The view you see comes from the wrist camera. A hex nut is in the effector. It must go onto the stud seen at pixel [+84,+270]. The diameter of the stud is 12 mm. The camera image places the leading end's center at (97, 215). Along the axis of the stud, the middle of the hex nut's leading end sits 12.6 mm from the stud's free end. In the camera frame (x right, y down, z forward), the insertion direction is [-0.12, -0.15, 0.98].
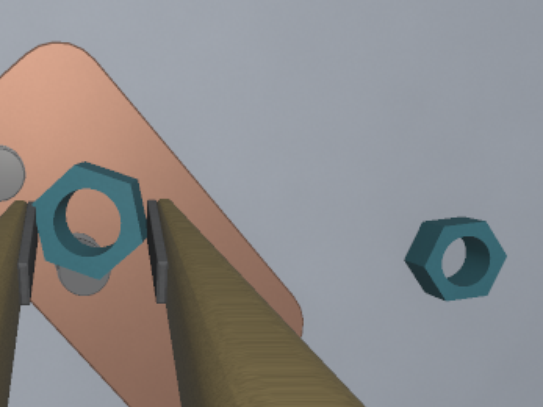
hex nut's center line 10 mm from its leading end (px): (87, 222)
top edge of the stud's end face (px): (84, 245)
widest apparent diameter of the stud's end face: 52 px
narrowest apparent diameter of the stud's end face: 51 px
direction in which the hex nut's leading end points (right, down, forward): [0.19, -0.17, 0.97]
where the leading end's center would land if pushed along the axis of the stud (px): (90, 208)
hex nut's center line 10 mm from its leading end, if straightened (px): (103, 221)

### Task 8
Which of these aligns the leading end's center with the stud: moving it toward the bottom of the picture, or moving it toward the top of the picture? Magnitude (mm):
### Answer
14 mm down

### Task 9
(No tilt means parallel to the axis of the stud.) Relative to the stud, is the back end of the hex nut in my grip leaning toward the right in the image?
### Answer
No
